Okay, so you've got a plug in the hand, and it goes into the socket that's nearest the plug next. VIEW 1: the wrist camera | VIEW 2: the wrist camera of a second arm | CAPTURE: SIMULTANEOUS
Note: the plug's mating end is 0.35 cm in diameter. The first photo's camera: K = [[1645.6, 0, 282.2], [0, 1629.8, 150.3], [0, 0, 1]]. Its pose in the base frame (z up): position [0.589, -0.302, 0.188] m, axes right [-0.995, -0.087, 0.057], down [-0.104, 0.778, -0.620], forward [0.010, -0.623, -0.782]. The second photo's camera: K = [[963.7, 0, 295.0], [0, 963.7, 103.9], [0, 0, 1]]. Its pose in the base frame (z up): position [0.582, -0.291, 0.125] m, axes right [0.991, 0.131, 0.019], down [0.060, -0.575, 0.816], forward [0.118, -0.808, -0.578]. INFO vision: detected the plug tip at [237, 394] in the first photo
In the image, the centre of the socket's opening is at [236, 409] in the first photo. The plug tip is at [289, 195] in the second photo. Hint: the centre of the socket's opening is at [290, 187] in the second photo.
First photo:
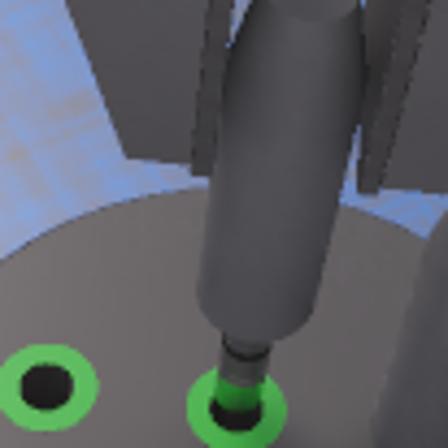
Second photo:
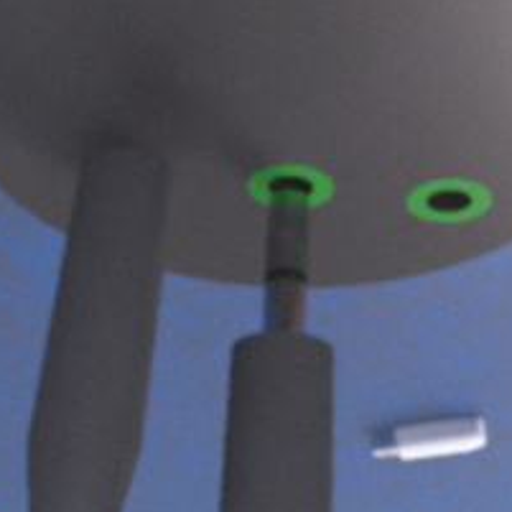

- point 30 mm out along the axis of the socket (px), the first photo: [281, 159]
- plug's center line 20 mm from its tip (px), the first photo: [265, 240]
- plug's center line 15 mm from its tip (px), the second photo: [282, 363]
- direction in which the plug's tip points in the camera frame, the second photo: [0.03, -0.81, 0.58]
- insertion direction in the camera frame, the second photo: [0.03, -0.81, 0.58]
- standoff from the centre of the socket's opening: 0.2 mm
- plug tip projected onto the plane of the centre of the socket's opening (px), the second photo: [289, 193]
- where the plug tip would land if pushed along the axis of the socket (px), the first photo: [237, 395]
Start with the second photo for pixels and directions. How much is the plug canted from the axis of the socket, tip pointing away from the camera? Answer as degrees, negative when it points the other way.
0
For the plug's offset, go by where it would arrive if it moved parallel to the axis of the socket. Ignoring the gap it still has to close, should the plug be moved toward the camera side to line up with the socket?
Yes
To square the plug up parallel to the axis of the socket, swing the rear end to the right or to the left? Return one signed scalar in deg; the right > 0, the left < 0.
0
